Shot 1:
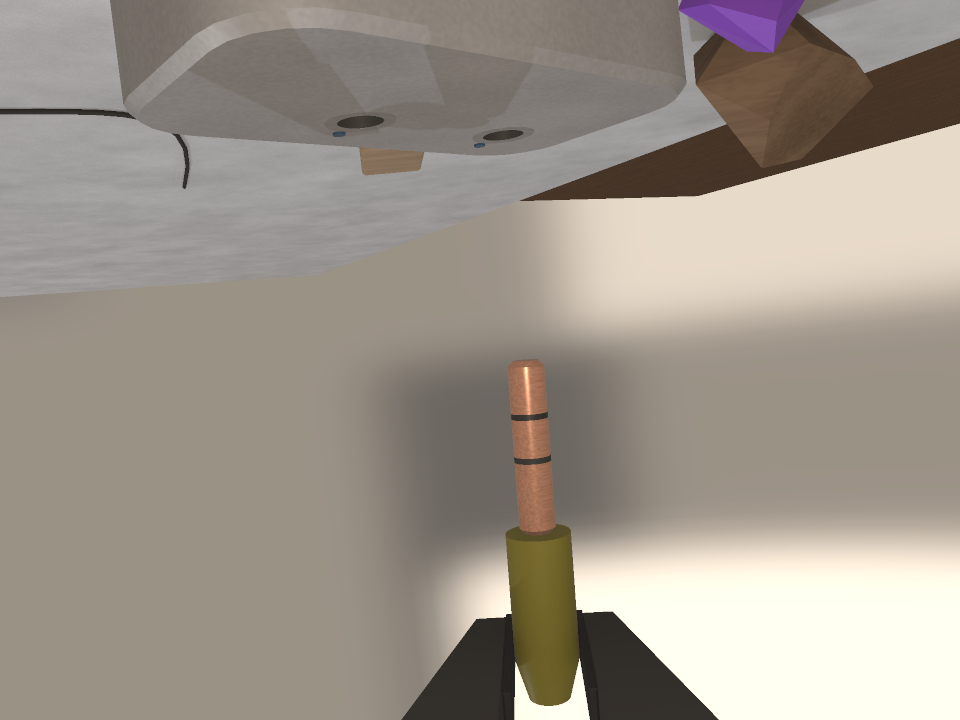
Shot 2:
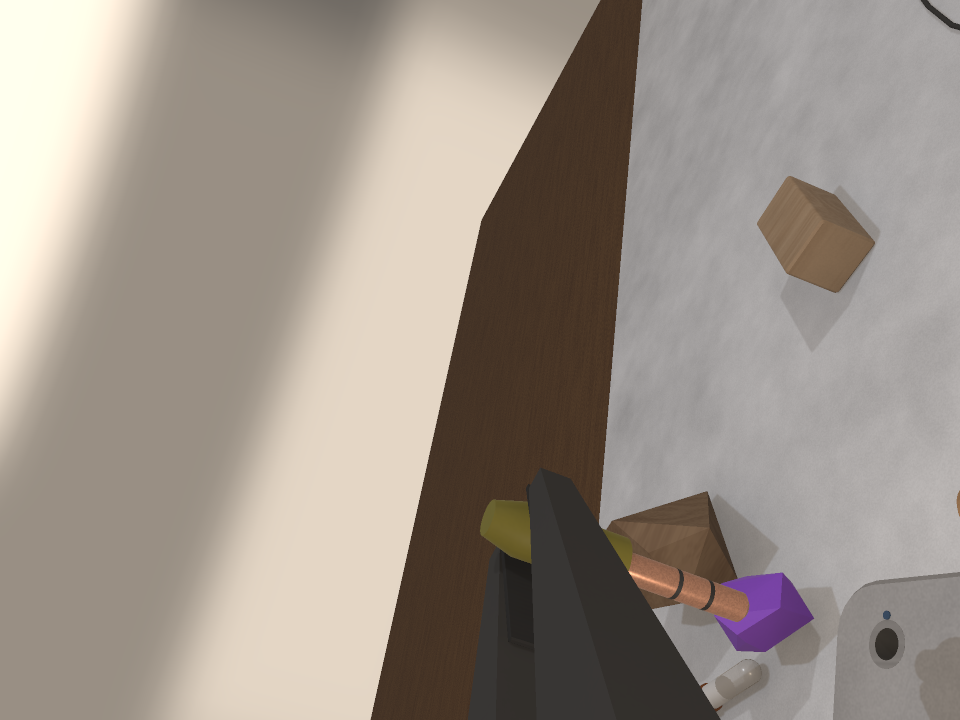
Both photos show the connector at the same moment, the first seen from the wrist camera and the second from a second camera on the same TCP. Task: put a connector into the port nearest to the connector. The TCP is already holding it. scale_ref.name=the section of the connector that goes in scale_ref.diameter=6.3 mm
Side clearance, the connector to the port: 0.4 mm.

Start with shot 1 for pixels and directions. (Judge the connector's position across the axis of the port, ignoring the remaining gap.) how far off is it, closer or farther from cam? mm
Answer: closer, 4 mm

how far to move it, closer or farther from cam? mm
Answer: farther, 4 mm

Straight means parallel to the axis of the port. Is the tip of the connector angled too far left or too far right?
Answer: Too far right

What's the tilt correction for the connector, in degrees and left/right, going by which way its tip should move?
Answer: 2° left

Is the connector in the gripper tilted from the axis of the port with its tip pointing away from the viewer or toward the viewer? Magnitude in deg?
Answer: Toward, 1°

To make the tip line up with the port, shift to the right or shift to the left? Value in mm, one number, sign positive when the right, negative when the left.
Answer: 1

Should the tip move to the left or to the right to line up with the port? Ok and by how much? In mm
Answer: Right, 1 mm
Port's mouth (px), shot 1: [503, 135]
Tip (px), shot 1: [525, 360]
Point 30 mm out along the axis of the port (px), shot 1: [522, 306]
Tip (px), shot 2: [742, 608]
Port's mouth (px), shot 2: [886, 644]
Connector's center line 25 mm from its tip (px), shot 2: [639, 571]
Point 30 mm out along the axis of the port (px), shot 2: [772, 609]
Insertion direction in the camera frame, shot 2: [0.93, 0.32, 0.20]
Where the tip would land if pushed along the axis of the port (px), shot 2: [895, 654]
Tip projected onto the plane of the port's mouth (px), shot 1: [499, 130]

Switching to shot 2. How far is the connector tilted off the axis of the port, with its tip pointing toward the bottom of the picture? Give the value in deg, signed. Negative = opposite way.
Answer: 3
